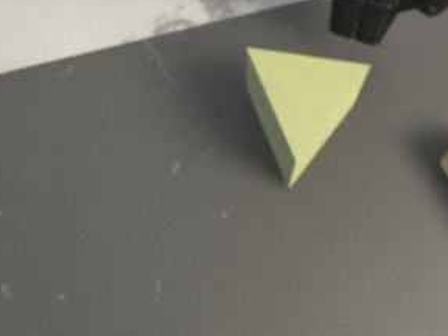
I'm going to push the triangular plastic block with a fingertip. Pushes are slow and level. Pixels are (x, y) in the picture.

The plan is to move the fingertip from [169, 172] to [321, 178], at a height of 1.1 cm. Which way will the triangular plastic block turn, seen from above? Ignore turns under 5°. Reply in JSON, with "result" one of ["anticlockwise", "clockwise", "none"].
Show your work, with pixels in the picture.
In the picture, it goes mostly right.
The center of mass is at [299, 108]. Projected to the push's height, it's at [298, 116].
The push's line passes below the center of mass.
Pushing right, below the center of mass, turns it counterclockwise.
Answer: {"result": "anticlockwise"}
